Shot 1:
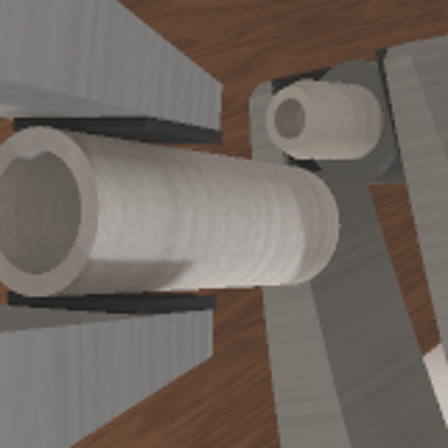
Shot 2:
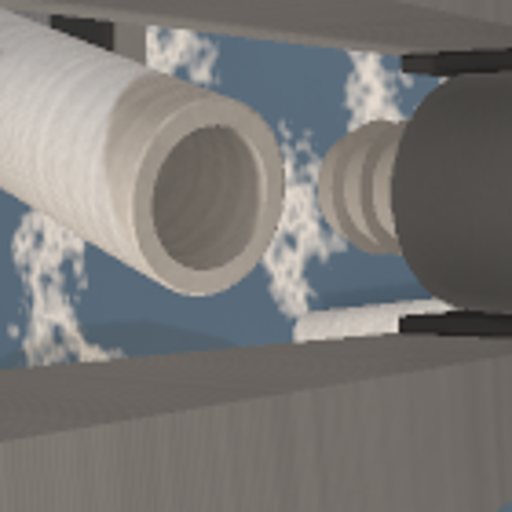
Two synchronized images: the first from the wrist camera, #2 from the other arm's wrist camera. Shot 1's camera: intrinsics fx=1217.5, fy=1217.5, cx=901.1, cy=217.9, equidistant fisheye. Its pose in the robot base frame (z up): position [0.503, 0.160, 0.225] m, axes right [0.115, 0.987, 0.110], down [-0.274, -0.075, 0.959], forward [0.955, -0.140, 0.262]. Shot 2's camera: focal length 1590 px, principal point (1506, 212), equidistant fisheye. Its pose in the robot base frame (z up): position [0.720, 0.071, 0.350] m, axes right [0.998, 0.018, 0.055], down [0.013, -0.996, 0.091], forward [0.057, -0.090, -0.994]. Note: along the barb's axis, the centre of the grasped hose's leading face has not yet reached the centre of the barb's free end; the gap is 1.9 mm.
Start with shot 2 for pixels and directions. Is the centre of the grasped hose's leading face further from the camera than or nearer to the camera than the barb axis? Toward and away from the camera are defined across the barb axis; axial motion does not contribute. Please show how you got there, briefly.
Shot 2: leading end at (210, 198), barb at (355, 185)
Shot 1: leading end at (289, 225), barb at (289, 118)
Let g be the gap along the axis, d the offset away from shot 2's camera, and s the offset downward in shot 2
s ≈ 1.5 mm
In shot 2 it looks 11.9 mm out along the axis: 0.62 g - 0.79 d + 0.01 s = 11.9
In shot 1 it looks -0.6 mm out along the axis: 0.6 g + 0.21 d + 0.77 s = -0.6
Solving: g = 1.8 mm, d = -13.6 mm
Answer: Nearer
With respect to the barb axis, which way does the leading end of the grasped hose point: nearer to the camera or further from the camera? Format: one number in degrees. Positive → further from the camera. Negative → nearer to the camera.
-2
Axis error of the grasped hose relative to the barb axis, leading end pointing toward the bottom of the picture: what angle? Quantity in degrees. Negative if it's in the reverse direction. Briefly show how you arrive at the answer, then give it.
Leading end at (210, 198)
30 mm back along its center line: (60, 125)
If it were straight, that would be at (45, 188)
The difference has a component of 63.9 px toward the top of the picture
At about 11.64 px/mm, that's 63.9 / 11.64 = 5.5 mm
Its tail end leans asin(5.5 / 30) = 11° that way, so its leading end points toward the bottom of the picture
Answer: +11
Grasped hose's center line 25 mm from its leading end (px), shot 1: (191, 220)
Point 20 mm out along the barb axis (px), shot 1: (192, 113)
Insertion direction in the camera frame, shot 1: [0.14, -0.04, 0.99]
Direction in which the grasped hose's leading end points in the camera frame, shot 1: [-0.04, 0.03, 1.00]
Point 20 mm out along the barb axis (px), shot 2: (227, 180)
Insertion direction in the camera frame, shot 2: [0.98, 0.03, -0.18]
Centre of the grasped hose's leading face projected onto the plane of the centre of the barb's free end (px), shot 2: (223, 198)
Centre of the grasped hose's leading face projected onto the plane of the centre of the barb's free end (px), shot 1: (297, 224)
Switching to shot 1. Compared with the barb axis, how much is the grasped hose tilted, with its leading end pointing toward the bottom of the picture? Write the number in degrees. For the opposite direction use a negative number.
+4
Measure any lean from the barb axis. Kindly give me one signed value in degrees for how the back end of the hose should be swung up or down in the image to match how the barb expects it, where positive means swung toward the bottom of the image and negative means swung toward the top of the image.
+4°
